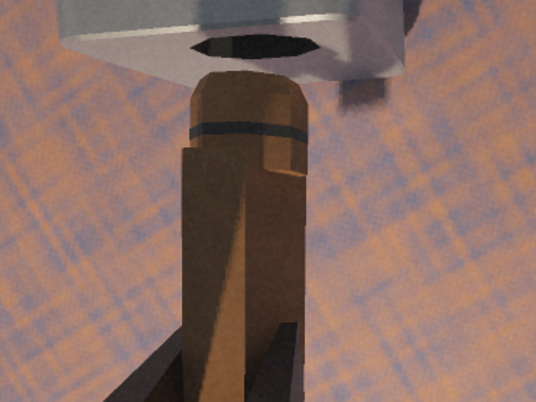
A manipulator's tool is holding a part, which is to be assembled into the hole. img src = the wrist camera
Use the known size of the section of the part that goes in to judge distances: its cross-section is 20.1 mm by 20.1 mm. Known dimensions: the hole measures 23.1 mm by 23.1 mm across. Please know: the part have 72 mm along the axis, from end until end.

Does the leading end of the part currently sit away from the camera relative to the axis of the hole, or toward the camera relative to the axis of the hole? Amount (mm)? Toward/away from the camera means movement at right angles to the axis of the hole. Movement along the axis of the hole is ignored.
Toward, 4.7 mm
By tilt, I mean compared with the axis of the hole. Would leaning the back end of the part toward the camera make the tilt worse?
Yes
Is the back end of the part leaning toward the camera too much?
Yes
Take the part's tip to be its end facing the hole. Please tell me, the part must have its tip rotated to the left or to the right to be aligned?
To the left.
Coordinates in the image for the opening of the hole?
(256, 47)
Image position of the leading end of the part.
(249, 81)
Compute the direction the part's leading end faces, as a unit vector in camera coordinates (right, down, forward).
[0.02, -1.00, -0.09]
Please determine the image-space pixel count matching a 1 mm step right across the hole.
5.3
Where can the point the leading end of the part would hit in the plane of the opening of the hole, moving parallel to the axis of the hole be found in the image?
(246, 43)
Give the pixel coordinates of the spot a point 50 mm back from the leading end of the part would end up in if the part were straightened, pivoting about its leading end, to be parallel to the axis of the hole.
(269, 344)
